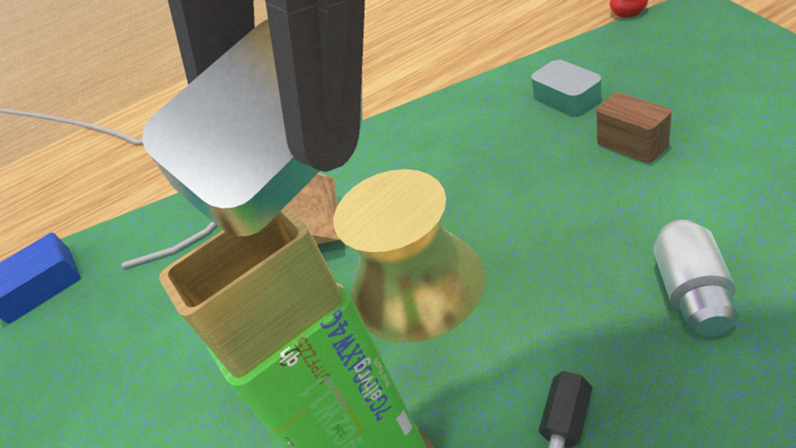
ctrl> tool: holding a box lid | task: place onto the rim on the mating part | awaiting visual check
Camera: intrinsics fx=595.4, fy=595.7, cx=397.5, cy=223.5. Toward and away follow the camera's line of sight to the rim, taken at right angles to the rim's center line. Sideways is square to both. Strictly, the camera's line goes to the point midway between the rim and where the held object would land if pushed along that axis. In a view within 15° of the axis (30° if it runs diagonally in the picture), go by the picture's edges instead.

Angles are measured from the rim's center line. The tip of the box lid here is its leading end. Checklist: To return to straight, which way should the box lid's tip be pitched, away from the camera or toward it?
The tip should be pitched 30° toward the camera.
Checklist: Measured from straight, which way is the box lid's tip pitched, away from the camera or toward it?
The tip is pitched 30° away from the camera.
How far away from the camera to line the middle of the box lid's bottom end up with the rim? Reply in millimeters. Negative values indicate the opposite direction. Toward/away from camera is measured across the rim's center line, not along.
-1.2
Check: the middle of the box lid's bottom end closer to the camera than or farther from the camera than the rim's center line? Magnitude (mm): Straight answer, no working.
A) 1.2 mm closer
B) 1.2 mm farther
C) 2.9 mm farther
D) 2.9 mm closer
B
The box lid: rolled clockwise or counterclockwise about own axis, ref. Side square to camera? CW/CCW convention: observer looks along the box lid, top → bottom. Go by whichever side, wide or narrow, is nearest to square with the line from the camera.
Counterclockwise
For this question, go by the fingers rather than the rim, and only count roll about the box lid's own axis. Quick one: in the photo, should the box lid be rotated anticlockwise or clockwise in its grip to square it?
It should be rotated anticlockwise in its grip.
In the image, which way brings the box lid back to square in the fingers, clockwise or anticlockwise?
anticlockwise
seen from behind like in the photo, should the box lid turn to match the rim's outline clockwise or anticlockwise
clockwise
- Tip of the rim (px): [233, 252]
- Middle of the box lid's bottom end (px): [267, 144]
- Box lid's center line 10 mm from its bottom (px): [259, 117]
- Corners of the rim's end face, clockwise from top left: [155, 274], [275, 195], [312, 230], [183, 320]
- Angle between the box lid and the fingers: 40°
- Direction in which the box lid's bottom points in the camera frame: [-0.05, 0.36, 0.93]
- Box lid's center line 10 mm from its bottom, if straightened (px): [245, 101]
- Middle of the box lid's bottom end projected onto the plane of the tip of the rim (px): [301, 210]
